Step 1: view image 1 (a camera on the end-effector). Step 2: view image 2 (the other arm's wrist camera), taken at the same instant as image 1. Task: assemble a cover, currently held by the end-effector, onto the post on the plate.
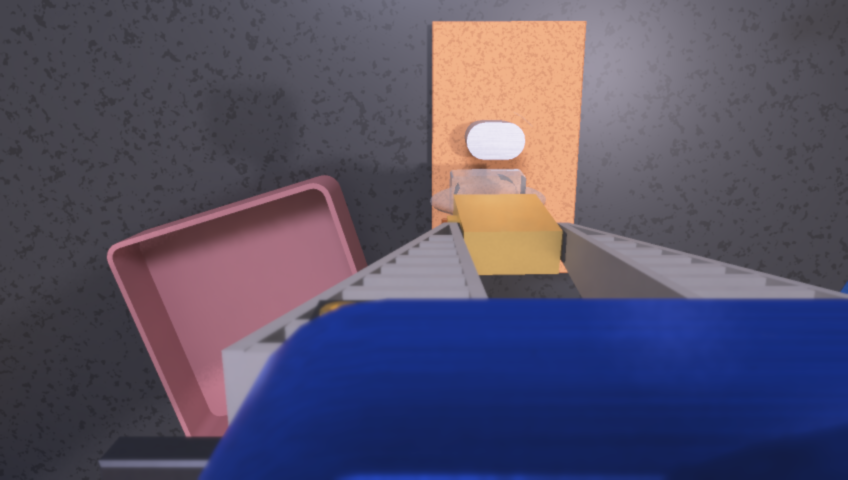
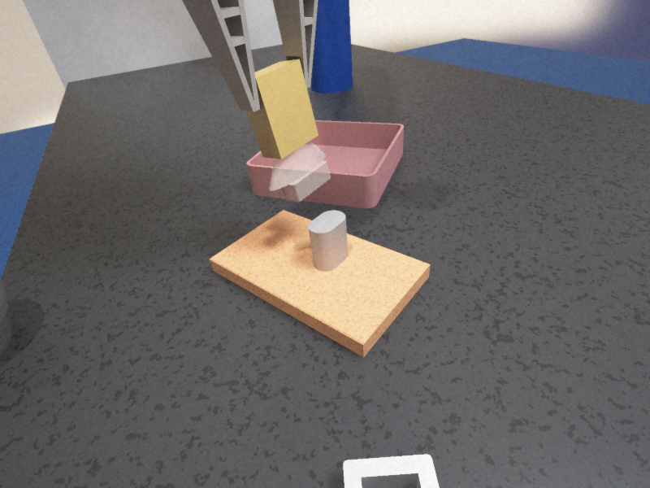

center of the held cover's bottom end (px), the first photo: (484, 193)
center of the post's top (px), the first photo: (495, 141)
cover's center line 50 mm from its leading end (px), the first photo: (504, 236)
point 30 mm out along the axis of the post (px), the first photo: (503, 147)
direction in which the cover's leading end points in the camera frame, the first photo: [-0.04, -0.36, 0.93]
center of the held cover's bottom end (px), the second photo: (303, 187)
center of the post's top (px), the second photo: (327, 221)
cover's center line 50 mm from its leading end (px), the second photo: (277, 100)
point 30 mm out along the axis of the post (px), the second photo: (322, 172)
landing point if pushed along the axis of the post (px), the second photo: (306, 207)
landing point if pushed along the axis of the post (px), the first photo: (482, 188)
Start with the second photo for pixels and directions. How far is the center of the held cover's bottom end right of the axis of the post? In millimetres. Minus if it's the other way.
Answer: -11.1
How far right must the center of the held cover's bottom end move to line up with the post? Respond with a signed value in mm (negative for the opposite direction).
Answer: 11.1
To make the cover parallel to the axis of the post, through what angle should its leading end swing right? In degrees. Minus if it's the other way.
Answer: -8
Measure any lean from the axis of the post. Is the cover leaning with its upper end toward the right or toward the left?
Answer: Its upper end is leaning toward the left.
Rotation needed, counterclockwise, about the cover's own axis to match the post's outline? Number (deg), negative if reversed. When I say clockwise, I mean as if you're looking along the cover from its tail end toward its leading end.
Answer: 0
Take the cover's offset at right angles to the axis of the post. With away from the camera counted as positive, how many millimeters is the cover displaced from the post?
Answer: 17.7 mm
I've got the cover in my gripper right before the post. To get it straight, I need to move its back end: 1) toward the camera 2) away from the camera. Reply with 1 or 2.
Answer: 1
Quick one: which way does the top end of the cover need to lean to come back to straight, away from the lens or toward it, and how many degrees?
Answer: Toward the lens, 3°
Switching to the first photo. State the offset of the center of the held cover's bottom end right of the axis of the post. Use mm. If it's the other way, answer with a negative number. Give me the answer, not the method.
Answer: -5.3
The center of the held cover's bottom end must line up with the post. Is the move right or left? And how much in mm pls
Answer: right, 5.3 mm
